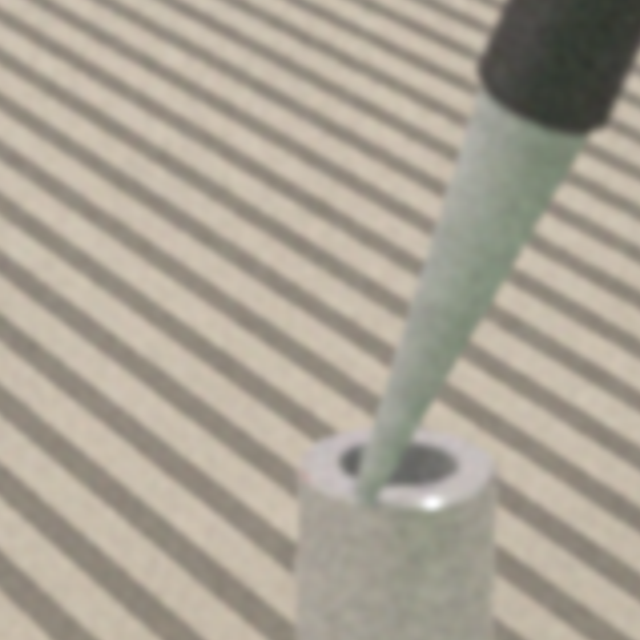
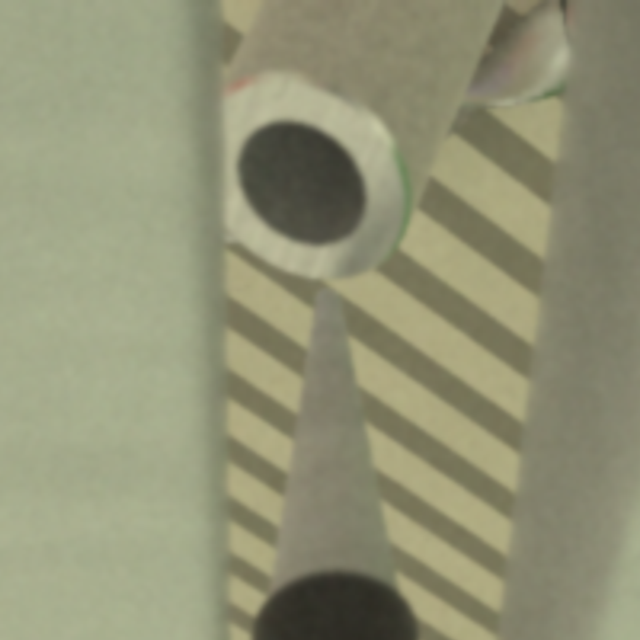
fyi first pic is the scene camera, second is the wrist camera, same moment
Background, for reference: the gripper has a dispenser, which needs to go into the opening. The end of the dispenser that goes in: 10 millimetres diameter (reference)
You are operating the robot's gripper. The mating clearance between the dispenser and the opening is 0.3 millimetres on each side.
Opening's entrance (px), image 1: x=398, y=463
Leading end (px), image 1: x=362, y=499
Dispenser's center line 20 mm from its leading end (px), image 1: x=451, y=298
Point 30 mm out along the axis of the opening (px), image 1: x=406, y=137
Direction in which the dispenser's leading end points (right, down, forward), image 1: [-0.37, 0.89, 0.28]
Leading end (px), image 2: x=327, y=299
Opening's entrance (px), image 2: x=301, y=185
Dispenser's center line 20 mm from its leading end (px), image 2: x=331, y=458
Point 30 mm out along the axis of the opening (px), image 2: x=168, y=474
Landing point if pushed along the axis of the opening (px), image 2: x=329, y=294
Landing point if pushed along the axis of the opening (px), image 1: x=362, y=505

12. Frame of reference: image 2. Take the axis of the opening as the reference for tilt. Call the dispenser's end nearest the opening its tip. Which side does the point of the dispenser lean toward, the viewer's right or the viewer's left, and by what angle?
The viewer's left, 14°

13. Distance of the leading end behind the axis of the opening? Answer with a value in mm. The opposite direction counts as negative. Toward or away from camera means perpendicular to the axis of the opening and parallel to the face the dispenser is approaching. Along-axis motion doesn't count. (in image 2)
8.2

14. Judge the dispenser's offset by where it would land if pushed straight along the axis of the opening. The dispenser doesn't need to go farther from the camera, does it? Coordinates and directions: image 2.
No, it doesn't.

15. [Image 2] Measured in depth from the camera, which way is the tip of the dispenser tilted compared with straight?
Away from the camera

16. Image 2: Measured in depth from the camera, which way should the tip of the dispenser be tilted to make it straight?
Toward the camera

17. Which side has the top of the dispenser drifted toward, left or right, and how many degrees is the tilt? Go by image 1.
Right, 21°

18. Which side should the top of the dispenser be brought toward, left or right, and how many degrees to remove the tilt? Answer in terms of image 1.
Left, 21°

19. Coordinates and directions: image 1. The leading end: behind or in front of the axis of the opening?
In front
